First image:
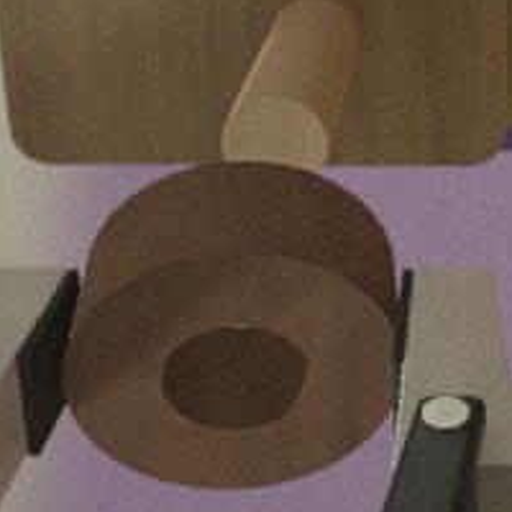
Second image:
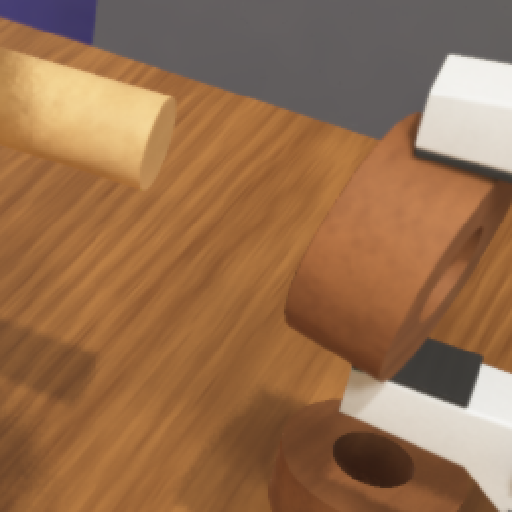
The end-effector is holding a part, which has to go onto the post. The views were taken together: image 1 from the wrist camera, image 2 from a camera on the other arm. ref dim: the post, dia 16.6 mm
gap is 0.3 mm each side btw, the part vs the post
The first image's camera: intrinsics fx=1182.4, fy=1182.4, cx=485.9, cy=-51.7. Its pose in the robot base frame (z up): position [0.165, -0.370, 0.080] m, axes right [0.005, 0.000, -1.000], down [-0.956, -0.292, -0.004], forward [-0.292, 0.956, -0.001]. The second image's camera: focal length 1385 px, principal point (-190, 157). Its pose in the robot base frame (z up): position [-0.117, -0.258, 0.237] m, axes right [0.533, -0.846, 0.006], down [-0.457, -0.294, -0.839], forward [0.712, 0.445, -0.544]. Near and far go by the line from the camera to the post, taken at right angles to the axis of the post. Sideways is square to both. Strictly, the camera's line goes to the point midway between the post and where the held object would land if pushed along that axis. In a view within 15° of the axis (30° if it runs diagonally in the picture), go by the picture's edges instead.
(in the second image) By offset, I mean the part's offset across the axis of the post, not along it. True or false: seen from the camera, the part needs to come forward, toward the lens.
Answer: False
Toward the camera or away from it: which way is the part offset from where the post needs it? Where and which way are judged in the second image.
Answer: Toward
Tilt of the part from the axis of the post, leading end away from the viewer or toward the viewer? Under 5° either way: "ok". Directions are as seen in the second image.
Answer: away
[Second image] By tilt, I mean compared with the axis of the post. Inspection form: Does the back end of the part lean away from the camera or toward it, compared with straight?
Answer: The back end leans 6° toward the camera.
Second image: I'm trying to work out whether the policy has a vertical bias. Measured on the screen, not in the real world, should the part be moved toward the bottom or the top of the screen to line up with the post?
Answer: Top
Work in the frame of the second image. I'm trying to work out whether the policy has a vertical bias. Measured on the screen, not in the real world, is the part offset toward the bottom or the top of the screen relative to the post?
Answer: Bottom
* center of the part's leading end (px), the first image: (243, 278)
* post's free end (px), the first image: (274, 145)
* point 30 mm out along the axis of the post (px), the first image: (235, 248)
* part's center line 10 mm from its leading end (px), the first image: (239, 338)
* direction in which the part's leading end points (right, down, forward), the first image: [-0.13, -0.48, 0.87]
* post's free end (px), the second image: (158, 143)
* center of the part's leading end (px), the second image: (353, 220)
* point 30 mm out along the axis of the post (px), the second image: (338, 198)
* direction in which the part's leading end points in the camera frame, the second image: [-0.71, -0.48, 0.51]
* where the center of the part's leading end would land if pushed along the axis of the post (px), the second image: (151, 158)
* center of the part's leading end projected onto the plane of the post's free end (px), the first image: (285, 159)
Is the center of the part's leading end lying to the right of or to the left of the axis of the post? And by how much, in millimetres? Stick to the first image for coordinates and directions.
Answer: 2.4 mm right
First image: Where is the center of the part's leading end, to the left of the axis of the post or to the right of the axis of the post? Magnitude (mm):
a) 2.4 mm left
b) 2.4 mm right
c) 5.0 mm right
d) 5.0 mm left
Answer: b
